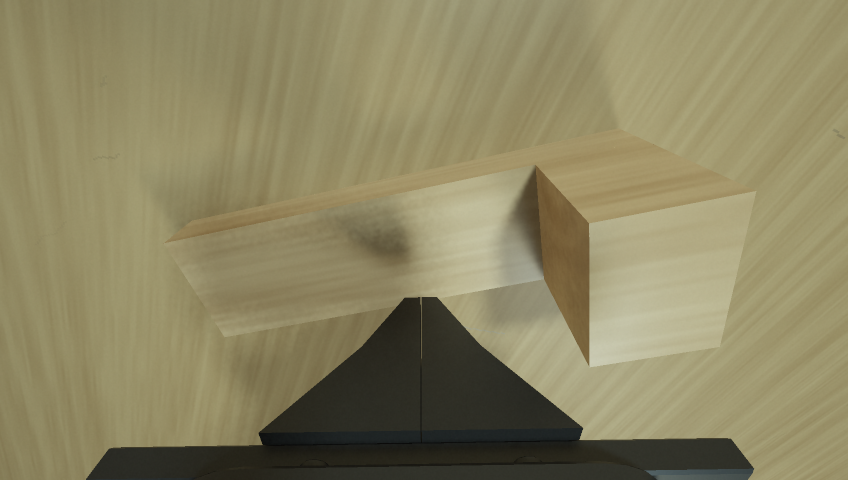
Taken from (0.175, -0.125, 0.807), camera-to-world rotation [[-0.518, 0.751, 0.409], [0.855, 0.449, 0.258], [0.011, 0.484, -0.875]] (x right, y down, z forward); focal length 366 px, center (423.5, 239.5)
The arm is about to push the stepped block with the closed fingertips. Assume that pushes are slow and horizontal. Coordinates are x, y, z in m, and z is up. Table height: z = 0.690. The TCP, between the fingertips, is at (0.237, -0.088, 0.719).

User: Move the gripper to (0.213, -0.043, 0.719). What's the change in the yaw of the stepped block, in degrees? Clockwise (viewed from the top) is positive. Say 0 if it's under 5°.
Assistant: 0

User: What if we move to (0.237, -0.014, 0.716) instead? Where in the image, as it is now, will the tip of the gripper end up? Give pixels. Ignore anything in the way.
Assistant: (595, 383)

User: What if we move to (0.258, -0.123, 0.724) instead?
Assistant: (280, 319)

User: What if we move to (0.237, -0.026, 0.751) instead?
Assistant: (617, 475)

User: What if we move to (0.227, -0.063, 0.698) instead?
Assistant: (494, 279)

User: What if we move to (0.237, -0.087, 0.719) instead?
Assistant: (423, 307)

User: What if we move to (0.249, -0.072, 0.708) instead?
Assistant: (442, 328)

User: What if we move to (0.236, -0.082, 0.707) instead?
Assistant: (437, 289)
